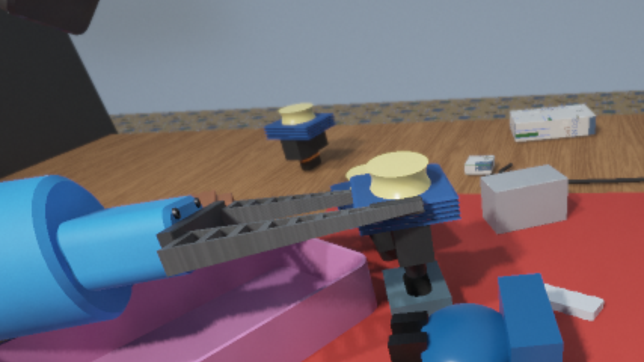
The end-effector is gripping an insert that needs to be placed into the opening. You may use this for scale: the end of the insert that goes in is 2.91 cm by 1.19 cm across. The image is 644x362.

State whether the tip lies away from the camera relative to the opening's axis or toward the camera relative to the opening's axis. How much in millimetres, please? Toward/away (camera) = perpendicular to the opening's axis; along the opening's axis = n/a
0.6 mm away

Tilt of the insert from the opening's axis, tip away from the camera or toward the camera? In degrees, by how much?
0°

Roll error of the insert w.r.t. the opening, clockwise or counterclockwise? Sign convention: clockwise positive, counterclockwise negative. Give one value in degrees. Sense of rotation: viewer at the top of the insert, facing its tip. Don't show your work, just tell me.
0

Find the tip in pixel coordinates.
(414, 266)

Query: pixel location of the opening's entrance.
(417, 282)

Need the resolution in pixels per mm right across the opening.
1.7

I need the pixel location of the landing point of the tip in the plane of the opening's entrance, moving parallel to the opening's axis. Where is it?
(417, 281)
